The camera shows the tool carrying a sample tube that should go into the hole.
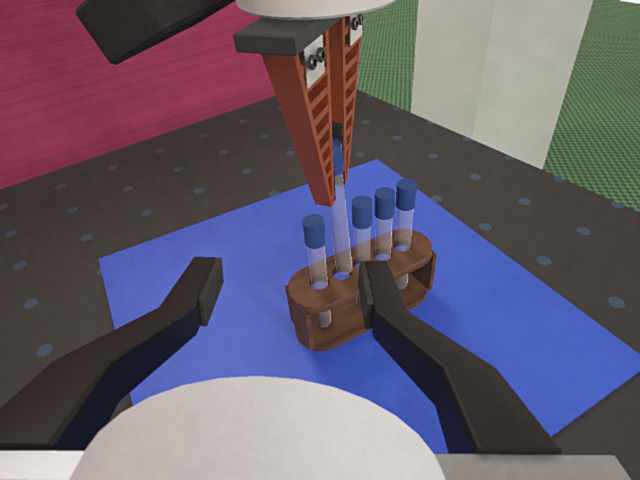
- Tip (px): (344, 269)
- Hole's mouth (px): (341, 272)
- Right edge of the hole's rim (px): (350, 271)
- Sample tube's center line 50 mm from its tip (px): (336, 201)
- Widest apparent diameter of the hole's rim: 18 px
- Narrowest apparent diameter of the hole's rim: 13 px
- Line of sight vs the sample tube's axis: 47°
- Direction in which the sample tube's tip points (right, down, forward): [0.11, 0.77, 0.63]
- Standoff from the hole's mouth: 2.3 mm
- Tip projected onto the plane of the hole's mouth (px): (344, 272)
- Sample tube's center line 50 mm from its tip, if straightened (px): (341, 202)
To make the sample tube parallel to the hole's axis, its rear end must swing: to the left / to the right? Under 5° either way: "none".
none
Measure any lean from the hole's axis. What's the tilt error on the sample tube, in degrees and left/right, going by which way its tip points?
3° right
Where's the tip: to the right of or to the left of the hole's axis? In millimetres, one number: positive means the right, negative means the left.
1.8
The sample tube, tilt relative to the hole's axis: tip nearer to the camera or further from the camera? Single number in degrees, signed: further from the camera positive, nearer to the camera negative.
-1
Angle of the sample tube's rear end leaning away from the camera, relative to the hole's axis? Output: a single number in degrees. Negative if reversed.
1
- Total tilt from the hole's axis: 3°
